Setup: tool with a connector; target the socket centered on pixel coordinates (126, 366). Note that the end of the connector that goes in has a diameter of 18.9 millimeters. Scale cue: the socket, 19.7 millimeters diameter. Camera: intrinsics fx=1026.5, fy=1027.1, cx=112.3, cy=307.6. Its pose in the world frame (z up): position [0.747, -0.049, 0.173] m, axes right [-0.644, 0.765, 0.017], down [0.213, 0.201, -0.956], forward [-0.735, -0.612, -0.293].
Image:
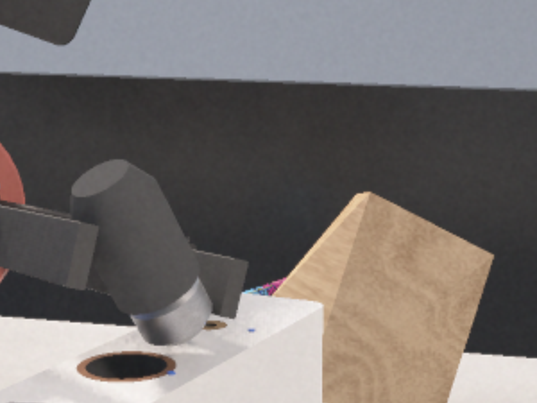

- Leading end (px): [181, 328]
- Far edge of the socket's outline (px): [127, 353]
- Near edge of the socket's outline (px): [125, 379]
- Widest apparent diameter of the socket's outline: 82 px
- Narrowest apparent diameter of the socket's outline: 25 px
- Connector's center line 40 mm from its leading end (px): [109, 196]
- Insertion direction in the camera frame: [0.04, 0.97, 0.25]
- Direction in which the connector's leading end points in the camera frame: [0.44, 0.75, 0.49]
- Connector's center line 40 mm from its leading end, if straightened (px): [176, 164]
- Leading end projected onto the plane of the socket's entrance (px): [181, 352]
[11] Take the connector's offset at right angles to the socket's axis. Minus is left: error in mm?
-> 13.6 mm
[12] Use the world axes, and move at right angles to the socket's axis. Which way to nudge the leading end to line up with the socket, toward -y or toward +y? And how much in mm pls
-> -y, 4.4 mm
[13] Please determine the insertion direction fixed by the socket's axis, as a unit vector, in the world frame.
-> [-0.01, 0.07, -1.00]
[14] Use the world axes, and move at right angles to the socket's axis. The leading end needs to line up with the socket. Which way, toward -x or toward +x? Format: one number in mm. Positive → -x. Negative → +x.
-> -16.3
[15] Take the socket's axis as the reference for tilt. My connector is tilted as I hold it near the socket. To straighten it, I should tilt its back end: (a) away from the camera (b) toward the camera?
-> a
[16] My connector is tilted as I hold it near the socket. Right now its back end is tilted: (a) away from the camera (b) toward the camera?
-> b
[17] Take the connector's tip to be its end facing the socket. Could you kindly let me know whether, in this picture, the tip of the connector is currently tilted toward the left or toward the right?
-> The tip is tilted toward the right.
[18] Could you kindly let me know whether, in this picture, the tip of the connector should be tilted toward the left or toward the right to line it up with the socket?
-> The tip should be tilted toward the left.
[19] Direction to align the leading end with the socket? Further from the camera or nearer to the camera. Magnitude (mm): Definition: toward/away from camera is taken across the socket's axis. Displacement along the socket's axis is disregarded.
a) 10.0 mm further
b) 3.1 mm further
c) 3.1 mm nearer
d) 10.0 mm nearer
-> d
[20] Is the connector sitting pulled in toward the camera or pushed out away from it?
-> Pushed out away from the camera, 10.0 mm.
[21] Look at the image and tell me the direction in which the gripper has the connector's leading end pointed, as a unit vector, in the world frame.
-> [-0.48, 0.18, -0.86]
